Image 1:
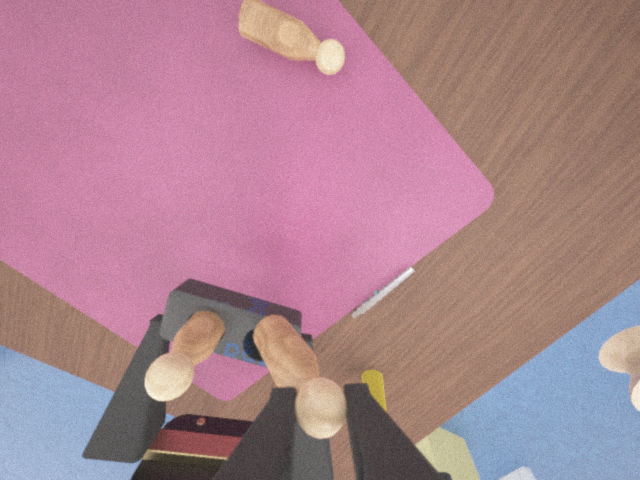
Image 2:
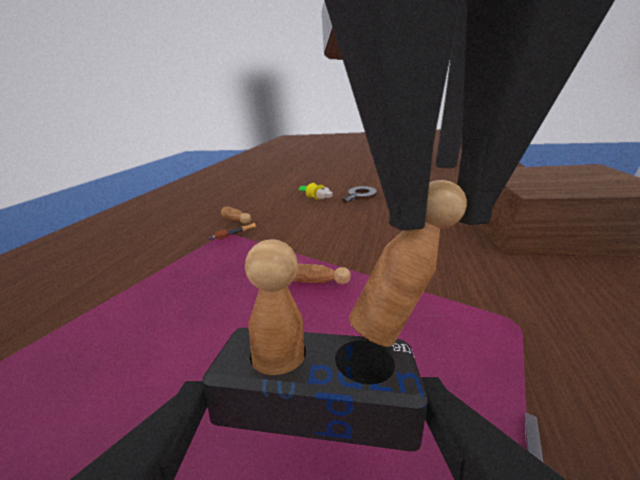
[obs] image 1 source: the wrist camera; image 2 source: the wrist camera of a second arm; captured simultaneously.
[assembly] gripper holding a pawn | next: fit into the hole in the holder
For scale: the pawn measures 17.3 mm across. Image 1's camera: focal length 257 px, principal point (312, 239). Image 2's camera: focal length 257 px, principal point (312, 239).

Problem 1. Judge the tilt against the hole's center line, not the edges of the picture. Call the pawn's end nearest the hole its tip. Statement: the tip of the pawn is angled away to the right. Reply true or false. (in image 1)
false
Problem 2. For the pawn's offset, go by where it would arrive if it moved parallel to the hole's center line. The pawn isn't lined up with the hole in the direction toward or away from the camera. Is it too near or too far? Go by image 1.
Too near
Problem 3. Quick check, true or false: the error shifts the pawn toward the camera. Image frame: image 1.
True
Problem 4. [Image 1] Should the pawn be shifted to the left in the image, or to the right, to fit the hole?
It should be shifted to the left.
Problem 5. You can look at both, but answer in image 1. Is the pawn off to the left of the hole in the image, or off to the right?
It's off to the right.
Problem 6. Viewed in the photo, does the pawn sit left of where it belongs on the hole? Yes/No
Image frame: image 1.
No
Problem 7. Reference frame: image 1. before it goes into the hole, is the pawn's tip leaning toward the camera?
no
